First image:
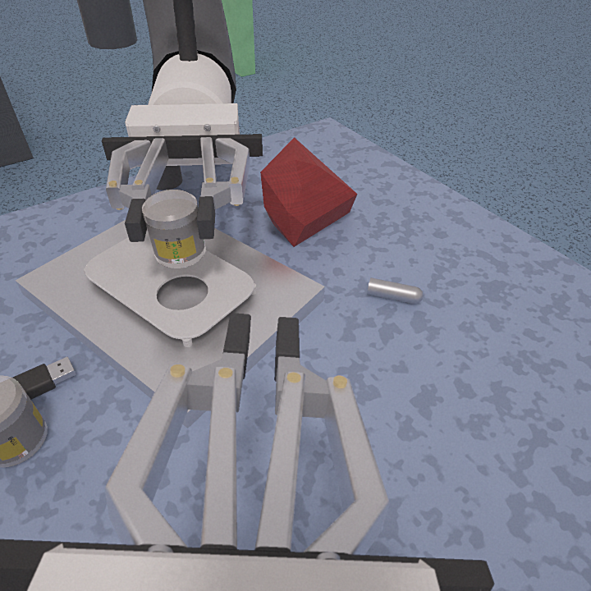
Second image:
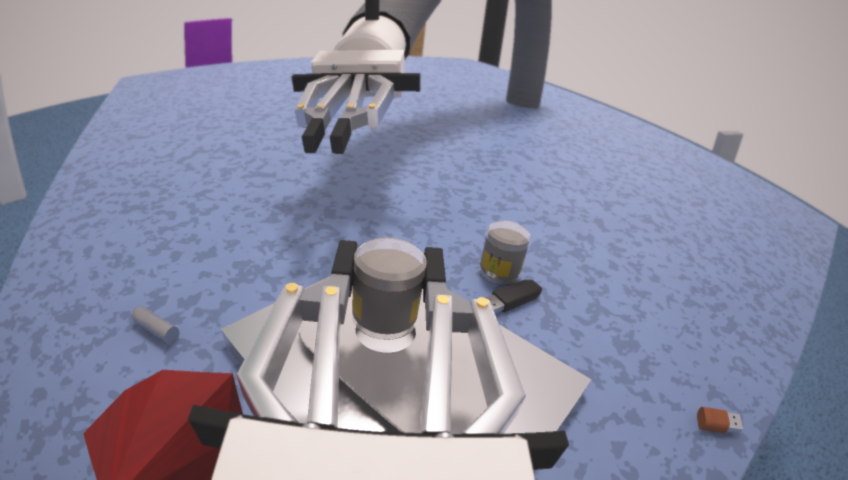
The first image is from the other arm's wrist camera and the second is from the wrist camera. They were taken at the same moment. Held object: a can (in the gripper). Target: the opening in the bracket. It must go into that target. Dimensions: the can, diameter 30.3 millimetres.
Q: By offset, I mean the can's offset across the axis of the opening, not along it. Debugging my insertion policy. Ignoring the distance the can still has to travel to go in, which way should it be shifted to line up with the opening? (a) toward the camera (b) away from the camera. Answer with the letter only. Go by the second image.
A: b

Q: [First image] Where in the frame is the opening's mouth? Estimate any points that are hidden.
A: (182, 291)

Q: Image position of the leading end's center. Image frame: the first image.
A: (181, 254)

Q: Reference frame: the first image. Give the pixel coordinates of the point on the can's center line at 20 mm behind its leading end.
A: (174, 227)

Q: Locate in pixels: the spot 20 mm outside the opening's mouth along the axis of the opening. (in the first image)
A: (177, 267)

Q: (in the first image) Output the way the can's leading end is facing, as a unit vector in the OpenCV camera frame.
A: [0.01, 0.71, 0.70]

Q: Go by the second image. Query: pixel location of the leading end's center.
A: (384, 319)

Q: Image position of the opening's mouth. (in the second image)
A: (385, 329)

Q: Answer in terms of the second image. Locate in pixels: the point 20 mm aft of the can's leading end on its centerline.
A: (387, 286)

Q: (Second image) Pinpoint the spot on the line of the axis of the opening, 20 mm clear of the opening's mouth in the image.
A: (387, 301)

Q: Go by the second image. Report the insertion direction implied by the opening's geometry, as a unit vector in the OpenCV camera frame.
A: [-0.10, 0.86, 0.51]

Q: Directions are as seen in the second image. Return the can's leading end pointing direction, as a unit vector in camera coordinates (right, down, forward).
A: [-0.13, 0.85, 0.50]

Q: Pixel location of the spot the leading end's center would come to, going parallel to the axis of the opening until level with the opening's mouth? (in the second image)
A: (382, 347)

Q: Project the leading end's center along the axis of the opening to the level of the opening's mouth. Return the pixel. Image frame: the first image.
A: (185, 277)

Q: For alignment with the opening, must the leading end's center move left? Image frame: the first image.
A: Yes
